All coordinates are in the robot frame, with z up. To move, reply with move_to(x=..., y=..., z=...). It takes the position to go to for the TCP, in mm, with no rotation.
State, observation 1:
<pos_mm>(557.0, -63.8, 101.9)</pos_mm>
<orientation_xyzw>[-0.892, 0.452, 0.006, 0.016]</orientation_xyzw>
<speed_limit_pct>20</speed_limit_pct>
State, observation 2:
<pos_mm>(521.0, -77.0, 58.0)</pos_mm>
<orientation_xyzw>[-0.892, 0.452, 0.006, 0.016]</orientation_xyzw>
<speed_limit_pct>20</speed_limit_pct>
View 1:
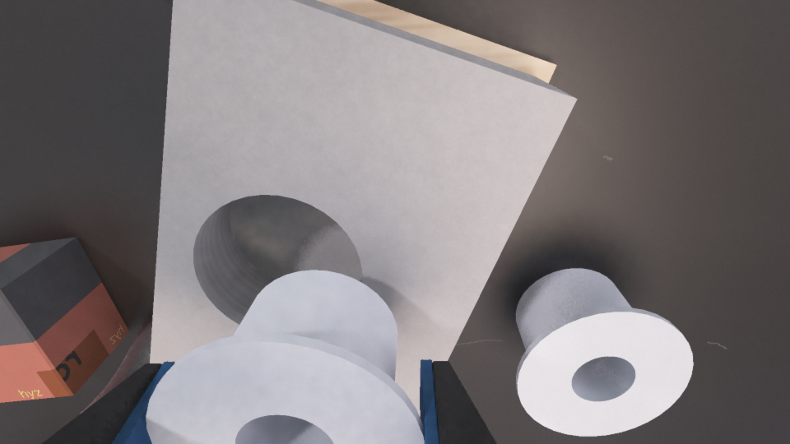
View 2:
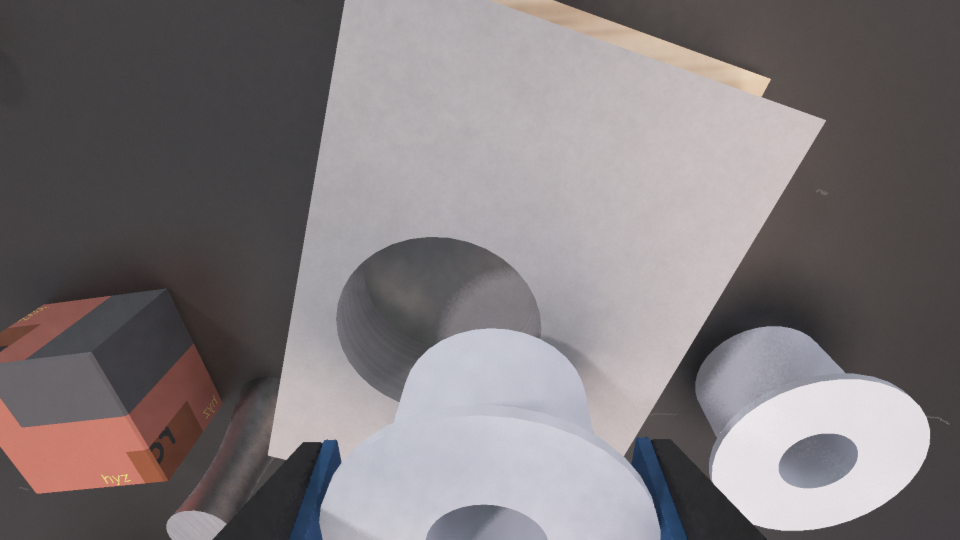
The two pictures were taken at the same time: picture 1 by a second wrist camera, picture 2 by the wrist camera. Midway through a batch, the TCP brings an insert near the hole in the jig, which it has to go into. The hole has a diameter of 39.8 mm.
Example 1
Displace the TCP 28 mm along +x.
move_to(x=549.0, y=-77.0, z=58.0)

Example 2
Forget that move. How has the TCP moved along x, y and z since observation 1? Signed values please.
(-36.0, -13.2, -43.9)

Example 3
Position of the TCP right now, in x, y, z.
(521.0, -77.0, 58.0)

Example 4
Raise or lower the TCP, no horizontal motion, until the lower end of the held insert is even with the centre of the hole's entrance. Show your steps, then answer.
Now at (521.0, -77.0, 58.0)
Move by (0.0, 0.0, -7.2)
x: 521.0 + 0.0 = 521.0
y: -77.0 + 0.0 = -77.0
z: 58.0 - 7.2 = 50.8
Answer: move_to(x=521.0, y=-77.0, z=50.8)
